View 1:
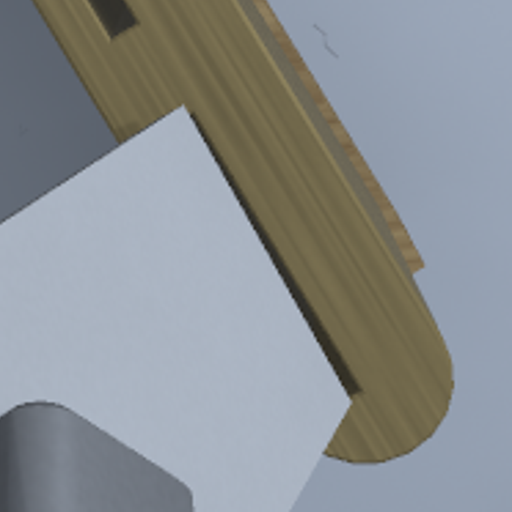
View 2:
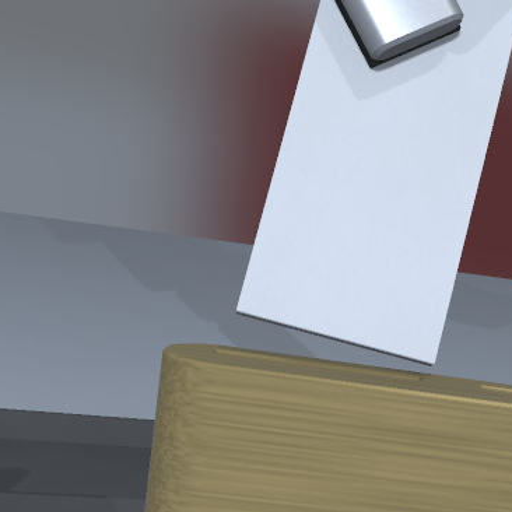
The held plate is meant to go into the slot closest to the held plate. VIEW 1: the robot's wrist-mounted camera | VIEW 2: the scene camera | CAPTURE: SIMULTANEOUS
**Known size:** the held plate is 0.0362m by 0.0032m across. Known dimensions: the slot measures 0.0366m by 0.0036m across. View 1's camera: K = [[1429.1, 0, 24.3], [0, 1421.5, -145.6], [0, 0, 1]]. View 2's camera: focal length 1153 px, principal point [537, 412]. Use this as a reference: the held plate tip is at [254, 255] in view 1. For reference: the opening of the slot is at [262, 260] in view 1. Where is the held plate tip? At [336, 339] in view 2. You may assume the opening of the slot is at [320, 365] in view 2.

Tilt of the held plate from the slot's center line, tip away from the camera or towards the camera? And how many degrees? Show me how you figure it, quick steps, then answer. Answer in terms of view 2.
If it were straight, the held plate would be seen about 81° from end-on
It's seen about 99° from end-on
Its rear end leans 99 - 81 = 18° away from the camera, so its tip points towards the camera
Final answer: 18° towards
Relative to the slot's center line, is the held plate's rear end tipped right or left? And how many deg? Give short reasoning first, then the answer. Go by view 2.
Tip at [336, 339]
50 mm back along its center line: [402, 83]
If it were straight, that would be at [376, 55]
The difference has a component of 30.9 px right
At about 5.66 px/mm, that's 30.9 / 5.66 = 5.5 mm
Its rear end leans asin(5.5 / 50) = 6° that way, so its tip points left
Final answer: 6° right
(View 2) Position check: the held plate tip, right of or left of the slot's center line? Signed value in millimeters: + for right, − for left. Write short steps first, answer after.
Tip at [336, 339], slot at [320, 365]
Gap along the axis ≈ 5.0 mm
Pushed straight in, it lands at [332, 366]
Its miss has a component of 12.4 px right
Scale that way ≈ 5.62 px/mm
Offset = 12.4 / 5.62 = 2.2 mm
Final answer: 2.2
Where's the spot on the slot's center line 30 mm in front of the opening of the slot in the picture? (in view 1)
[276, 354]
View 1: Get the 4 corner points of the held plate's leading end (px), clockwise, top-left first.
[161, 116], [184, 104], [352, 401], [326, 412]
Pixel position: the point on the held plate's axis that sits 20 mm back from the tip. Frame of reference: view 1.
[194, 320]
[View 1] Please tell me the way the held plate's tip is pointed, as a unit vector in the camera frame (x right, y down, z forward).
[0.44, -0.06, 0.90]
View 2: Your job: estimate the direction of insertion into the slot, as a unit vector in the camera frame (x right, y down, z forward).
[-0.17, 0.97, 0.19]
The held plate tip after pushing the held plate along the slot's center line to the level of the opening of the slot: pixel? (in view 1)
[252, 243]
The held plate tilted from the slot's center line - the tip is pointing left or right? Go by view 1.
Right
